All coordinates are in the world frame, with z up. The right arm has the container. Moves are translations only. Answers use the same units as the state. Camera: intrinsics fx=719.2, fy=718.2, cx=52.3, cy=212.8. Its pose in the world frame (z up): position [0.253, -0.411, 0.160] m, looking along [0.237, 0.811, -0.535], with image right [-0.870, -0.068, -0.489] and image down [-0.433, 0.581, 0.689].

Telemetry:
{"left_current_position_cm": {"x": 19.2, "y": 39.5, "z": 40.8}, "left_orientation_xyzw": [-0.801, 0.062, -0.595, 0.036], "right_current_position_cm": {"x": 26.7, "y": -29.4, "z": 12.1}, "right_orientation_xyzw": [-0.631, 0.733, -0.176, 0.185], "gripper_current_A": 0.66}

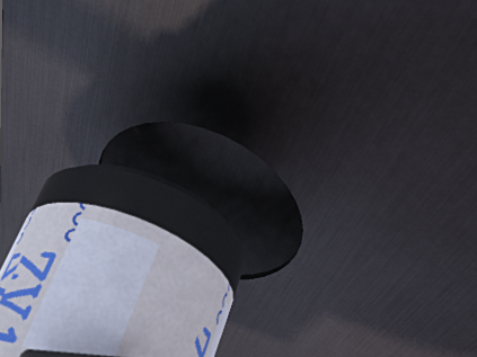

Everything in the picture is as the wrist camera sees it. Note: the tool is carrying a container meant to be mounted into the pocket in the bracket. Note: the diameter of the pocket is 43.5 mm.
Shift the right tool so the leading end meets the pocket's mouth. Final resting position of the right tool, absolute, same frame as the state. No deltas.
{"x": 26.1, "y": -28.7, "z": 10.7}
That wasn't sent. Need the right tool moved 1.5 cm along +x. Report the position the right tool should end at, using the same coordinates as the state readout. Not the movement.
{"x": 28.2, "y": -29.4, "z": 12.1}
